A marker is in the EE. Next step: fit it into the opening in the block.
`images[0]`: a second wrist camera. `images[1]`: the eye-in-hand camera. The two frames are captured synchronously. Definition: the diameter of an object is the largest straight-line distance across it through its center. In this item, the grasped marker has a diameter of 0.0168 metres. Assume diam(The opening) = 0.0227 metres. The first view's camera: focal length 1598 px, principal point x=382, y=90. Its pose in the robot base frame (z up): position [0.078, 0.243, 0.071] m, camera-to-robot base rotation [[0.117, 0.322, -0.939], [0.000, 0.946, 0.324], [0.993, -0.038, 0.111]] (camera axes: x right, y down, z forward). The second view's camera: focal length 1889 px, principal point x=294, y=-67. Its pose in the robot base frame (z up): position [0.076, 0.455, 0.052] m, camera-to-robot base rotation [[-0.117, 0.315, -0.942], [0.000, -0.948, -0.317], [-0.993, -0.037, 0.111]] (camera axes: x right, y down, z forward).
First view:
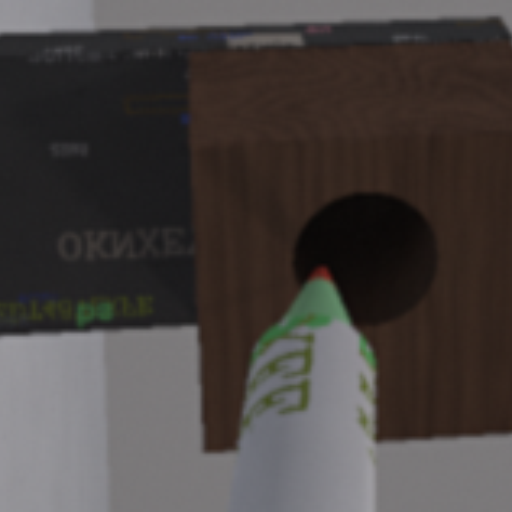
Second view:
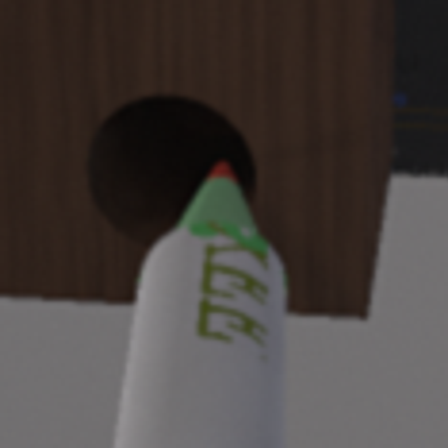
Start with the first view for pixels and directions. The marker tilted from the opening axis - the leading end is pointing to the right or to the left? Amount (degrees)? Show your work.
Leading end at x=321, y=271
50 mm back along its center line: x=306, y=445
If it were straight, that would be at x=354, y=445
The difference has a component of 46.3 px to the left
At about 8.1 px/mm, that's 46.3 / 8.1 = 5.7 mm
Its tail end leans asin(5.7 / 50) = 7° that way, so its leading end points to the right
Answer: right, 7°

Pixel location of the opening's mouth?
x=365, y=260

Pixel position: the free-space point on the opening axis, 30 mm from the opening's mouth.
x=389, y=353

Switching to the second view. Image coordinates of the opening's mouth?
x=171, y=174

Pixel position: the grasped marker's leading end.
x=222, y=168

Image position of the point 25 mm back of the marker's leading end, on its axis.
x=215, y=261

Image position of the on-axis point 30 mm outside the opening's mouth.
x=125, y=288

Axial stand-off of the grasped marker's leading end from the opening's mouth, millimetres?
0.2 mm

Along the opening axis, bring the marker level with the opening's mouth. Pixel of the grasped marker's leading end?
x=223, y=167

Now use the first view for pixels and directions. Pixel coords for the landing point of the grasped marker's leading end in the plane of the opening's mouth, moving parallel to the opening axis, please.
x=321, y=271

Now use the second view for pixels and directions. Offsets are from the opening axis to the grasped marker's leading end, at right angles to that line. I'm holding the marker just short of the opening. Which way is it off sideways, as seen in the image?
Right.

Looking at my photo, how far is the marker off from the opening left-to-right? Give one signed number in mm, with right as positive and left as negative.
+6.0 mm
